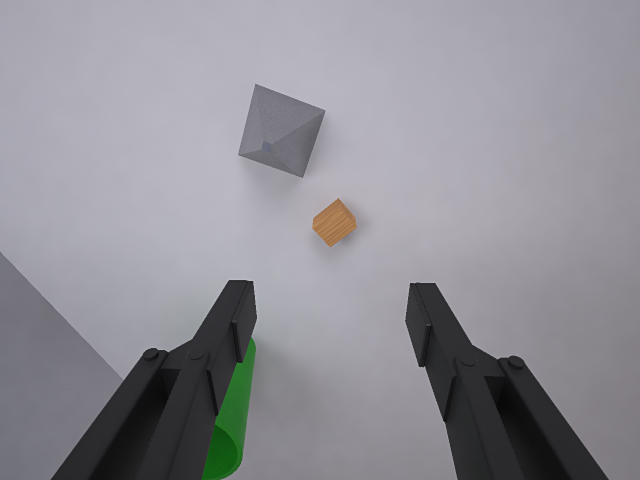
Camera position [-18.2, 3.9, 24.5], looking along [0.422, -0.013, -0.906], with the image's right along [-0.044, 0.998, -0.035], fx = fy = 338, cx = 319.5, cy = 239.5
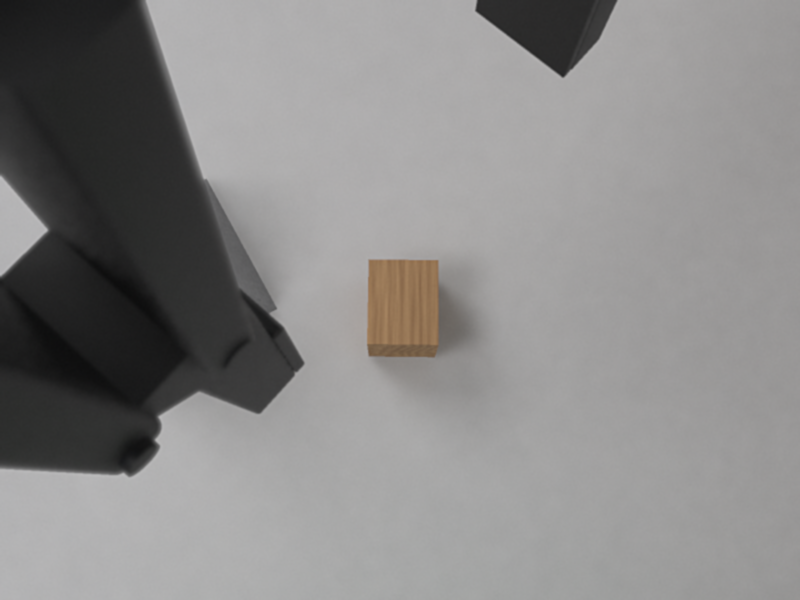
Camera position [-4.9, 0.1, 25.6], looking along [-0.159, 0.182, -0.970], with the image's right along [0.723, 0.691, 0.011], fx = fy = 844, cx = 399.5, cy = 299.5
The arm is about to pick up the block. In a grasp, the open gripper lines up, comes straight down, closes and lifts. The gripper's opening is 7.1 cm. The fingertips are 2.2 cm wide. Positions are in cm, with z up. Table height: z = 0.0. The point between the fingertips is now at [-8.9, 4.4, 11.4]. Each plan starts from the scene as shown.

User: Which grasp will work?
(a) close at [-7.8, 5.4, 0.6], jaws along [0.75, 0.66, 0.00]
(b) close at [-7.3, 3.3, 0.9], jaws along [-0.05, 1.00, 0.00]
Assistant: (a)

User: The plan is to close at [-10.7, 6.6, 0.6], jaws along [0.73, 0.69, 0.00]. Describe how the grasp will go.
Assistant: The fingers miss it, and close on air.

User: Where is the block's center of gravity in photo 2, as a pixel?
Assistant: [402, 309]

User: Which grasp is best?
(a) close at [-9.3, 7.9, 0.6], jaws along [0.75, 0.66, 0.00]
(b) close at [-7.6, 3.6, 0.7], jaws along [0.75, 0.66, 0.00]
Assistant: (b)

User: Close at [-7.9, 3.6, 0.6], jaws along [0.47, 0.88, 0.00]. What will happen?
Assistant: It's held firmly, and lifts cleanly.

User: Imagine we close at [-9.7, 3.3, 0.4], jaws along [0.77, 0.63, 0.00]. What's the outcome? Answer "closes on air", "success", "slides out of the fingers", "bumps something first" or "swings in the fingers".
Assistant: bumps something first
